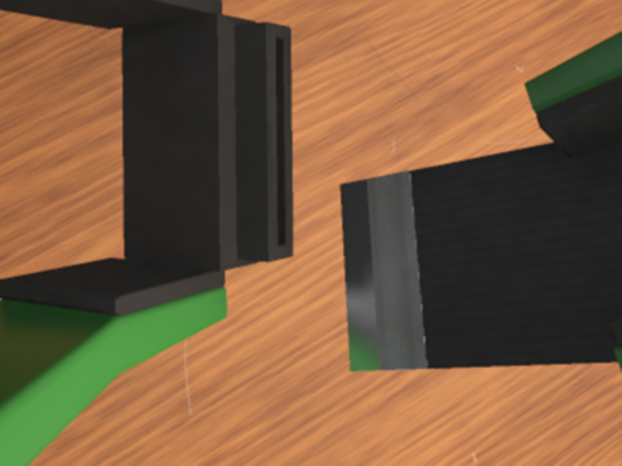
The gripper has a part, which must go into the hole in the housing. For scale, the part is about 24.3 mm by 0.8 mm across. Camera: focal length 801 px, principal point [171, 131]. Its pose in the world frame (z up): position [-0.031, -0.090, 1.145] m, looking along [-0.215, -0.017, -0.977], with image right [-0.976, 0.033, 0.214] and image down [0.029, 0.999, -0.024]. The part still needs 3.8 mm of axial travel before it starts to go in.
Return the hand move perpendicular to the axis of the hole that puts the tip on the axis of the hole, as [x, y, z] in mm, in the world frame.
[6.9, -17.4, 6.0]
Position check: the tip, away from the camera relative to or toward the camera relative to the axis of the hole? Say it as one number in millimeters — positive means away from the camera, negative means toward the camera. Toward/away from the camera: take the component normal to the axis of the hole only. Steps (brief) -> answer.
Tip at [346, 274], hole at [282, 141]
Gap along the axis ≈ 3.8 mm
Pushed straight in, it lands at [320, 271]
Its miss has a component of 42.4 px away from the camera
Scale that way ≈ 3.88 px/mm
Offset = 42.4 / 3.88 = 10.9 mm
Answer: 10.9
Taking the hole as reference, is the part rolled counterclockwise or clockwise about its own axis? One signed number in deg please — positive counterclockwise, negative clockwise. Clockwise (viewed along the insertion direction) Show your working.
Across its tip, its midline runs from [341, 186] to [351, 369]
Matched to the hole, that would run from [328, 183] to [364, 367]
So it's rolled about 17° clockwise
Answer: -17
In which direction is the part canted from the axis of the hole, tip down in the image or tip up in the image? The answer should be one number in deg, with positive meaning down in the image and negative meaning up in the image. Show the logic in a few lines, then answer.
Tip at [346, 274]
30 mm back along its center line: [597, 244]
If it were straight, that would be at [605, 301]
The difference has a component of 56.8 px up in the image
At about 9.5 px/mm, that's 56.8 / 9.5 = 6.0 mm
Its tail end leans asin(6.0 / 30) = 12° that way, so its tip points down in the image
Answer: 12
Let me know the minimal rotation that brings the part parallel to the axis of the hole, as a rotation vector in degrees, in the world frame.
[-9, -1, -7]
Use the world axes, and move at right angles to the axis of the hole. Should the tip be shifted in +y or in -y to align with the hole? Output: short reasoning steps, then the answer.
Move down in the image ≈ -16.3 mm, along [0.10, 0.99, 0.05]
Move away from the camera ≈ -10.9 mm, along [-0.77, 0.11, -0.63]
y: -16.3 × 0.99 + -10.9 × 0.11 = -17.3 mm
Answer: -y
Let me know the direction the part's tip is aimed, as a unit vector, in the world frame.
[0.61, 0.18, -0.77]
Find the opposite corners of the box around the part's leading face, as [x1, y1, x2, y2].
[339, 185, 353, 370]
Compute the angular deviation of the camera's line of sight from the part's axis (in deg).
62°
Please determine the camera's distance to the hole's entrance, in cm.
10.0 cm
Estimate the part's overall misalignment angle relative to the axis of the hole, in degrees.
12°
